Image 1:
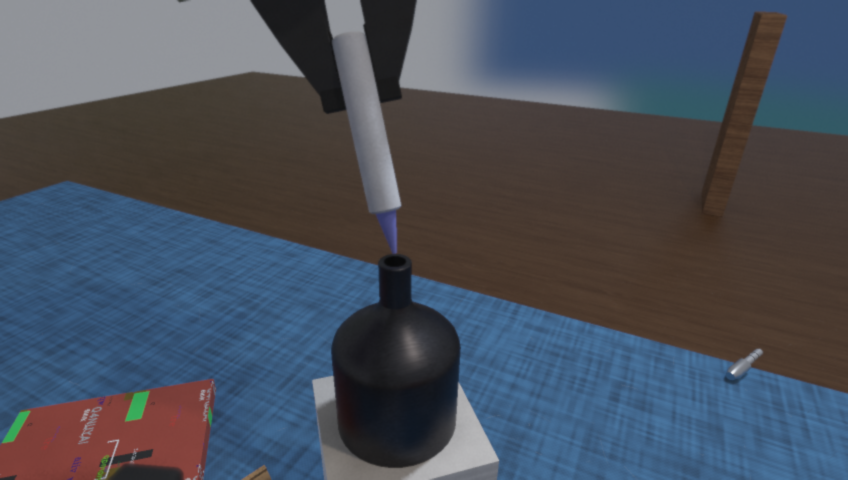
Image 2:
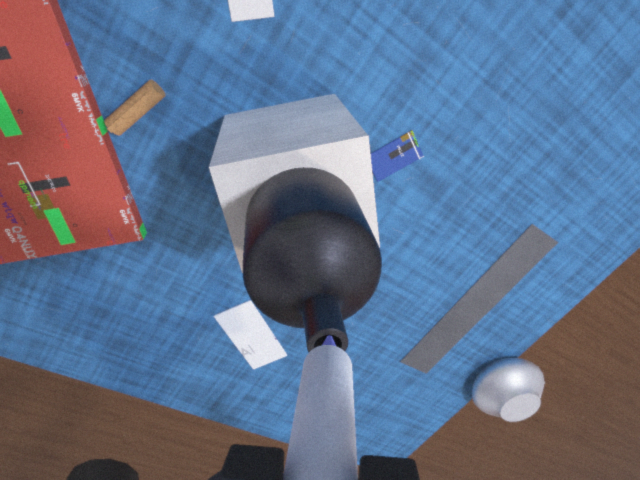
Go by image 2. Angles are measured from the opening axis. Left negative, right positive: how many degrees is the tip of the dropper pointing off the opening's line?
6°
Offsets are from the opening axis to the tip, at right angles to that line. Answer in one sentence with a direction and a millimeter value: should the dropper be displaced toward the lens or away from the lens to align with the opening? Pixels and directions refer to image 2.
It should be displaced 4.5 mm away from the lens.
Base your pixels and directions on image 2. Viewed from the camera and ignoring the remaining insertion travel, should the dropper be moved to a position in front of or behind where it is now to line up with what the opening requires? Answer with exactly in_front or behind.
behind
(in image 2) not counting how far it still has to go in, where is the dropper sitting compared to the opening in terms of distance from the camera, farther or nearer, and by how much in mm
nearer, 4.5 mm
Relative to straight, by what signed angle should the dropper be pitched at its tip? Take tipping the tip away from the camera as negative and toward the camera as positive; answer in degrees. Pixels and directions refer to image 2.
+20°
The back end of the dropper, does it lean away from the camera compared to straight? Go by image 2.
No
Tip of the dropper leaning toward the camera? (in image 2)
No
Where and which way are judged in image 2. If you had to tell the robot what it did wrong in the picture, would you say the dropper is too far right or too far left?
I'd say it's too far right.
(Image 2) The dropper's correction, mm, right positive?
-1.0 mm
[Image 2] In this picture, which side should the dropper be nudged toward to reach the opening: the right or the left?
It should be nudged toward the left.
